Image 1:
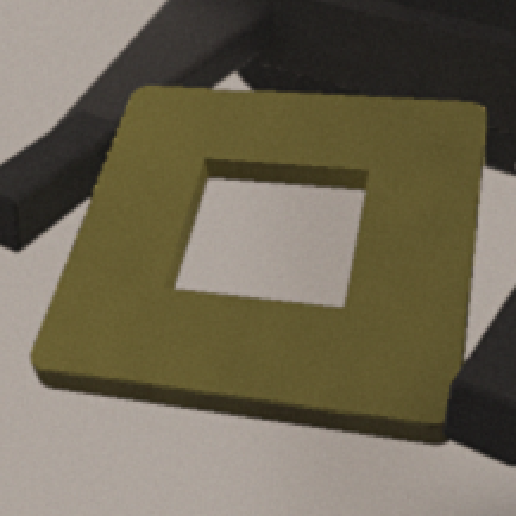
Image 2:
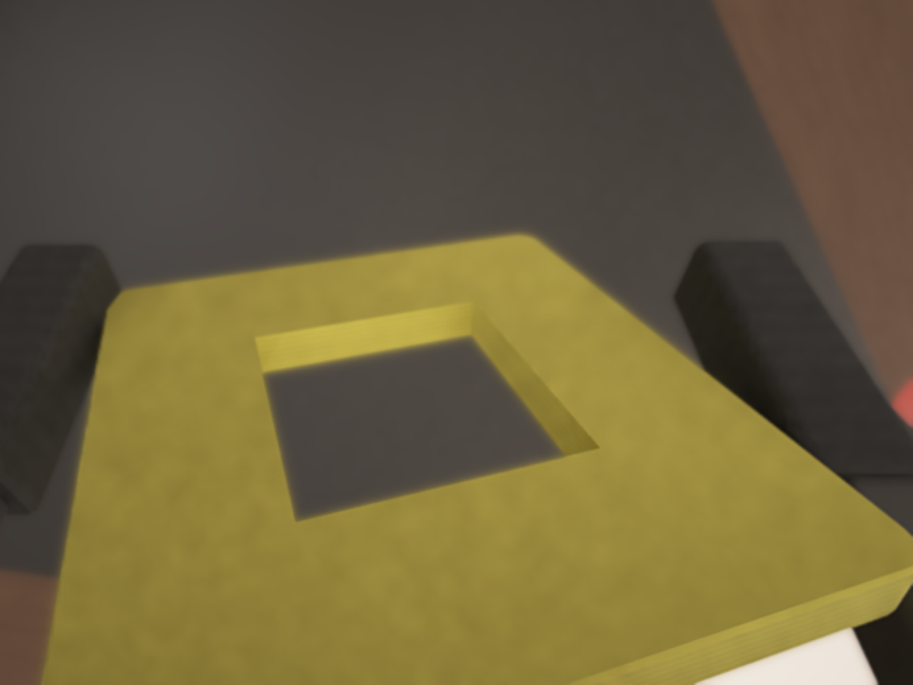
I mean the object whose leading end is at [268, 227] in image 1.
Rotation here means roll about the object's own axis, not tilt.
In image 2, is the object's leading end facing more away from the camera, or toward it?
Toward
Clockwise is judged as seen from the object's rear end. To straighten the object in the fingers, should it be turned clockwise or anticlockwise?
Anticlockwise
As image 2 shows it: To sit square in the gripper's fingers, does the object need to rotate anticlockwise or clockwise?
Clockwise
